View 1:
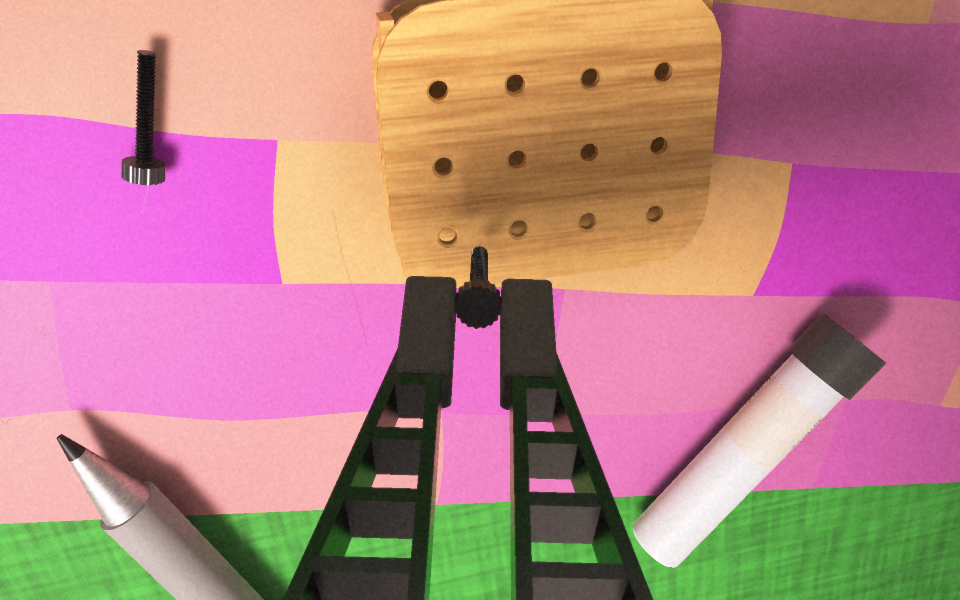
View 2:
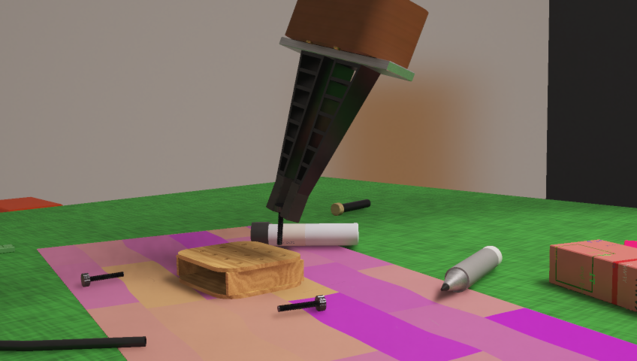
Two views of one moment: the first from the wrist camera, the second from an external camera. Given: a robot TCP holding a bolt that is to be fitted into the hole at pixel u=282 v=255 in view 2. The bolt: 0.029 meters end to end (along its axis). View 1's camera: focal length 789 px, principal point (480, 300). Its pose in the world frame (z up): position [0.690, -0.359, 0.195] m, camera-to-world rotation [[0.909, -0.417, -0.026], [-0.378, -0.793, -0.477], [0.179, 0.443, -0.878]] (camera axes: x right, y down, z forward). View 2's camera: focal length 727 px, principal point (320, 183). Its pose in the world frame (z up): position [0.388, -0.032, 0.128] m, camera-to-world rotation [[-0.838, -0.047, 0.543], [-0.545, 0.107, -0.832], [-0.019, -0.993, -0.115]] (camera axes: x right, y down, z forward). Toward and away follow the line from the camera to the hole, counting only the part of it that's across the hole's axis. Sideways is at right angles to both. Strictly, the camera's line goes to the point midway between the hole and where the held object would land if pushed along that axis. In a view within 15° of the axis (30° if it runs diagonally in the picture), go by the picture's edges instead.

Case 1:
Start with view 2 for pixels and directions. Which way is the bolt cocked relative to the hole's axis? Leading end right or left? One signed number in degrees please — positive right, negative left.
-4

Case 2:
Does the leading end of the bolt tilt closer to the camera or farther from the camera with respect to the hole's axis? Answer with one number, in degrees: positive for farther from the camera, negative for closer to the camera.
10

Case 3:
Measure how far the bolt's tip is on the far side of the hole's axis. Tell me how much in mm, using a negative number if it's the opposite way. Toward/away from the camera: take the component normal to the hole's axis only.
6

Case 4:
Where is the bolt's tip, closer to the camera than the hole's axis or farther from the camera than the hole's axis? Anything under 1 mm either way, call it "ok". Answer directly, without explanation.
farther

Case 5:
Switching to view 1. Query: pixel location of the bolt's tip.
(479, 253)

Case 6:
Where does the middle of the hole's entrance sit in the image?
(448, 237)

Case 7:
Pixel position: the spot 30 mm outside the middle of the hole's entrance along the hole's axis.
(469, 291)

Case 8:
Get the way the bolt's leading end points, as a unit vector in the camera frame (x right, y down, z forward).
[0.01, -0.43, 0.90]

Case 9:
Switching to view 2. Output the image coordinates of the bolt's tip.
(279, 244)

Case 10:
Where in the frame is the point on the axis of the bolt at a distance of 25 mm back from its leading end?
(281, 210)

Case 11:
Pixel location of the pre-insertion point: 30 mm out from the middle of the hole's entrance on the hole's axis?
(280, 212)

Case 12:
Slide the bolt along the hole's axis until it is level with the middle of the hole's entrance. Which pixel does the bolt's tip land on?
(279, 253)

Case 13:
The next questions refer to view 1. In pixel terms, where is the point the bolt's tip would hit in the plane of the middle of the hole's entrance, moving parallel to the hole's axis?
(474, 242)

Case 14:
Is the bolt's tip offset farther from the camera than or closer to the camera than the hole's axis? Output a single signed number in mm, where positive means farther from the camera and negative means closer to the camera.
4

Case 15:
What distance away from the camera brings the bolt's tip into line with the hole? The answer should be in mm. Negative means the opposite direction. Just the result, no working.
-4
